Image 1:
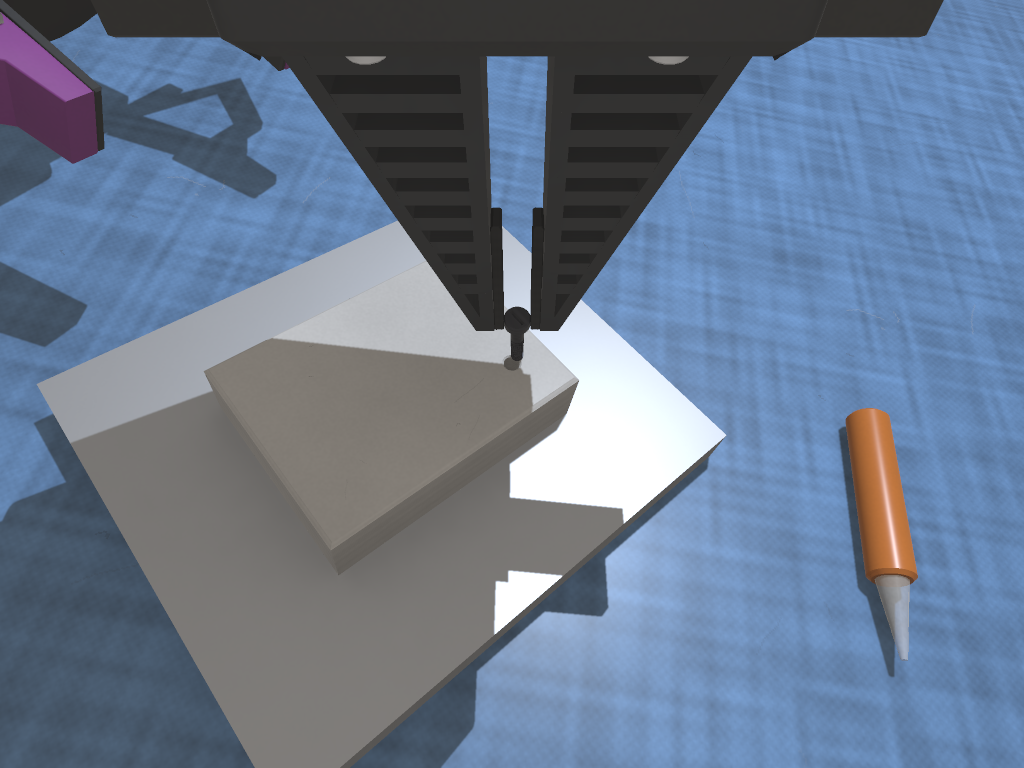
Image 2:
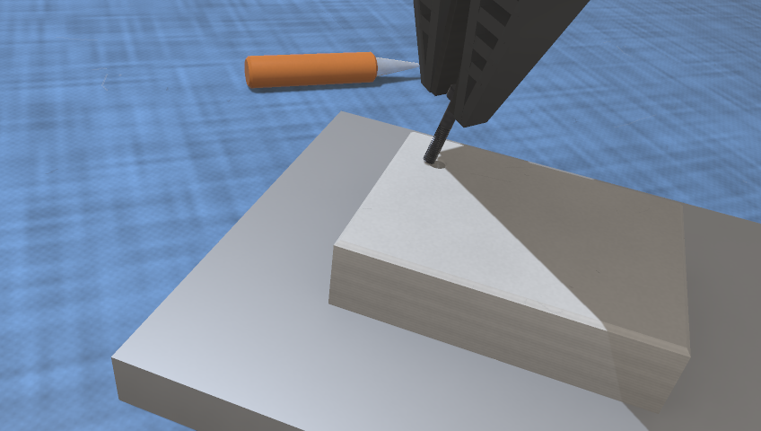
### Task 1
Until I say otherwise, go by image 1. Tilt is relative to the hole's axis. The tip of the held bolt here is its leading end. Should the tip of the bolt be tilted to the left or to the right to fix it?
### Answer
The tip should be tilted to the left.
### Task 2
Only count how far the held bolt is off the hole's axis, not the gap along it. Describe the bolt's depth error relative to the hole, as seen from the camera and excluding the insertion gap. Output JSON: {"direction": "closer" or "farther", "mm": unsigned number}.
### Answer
{"direction": "farther", "mm": 2.0}
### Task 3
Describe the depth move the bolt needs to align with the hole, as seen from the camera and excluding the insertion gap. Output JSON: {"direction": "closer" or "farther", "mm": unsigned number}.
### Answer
{"direction": "closer", "mm": 2.0}
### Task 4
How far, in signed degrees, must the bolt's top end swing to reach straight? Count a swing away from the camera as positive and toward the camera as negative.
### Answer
+13°
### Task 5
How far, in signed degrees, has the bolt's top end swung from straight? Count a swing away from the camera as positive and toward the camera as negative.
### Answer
-13°
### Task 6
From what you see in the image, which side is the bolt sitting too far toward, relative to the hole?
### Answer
The right
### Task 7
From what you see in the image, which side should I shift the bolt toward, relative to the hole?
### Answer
The left
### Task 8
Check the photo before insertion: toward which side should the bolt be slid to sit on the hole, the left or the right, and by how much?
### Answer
The left, 0.8 mm
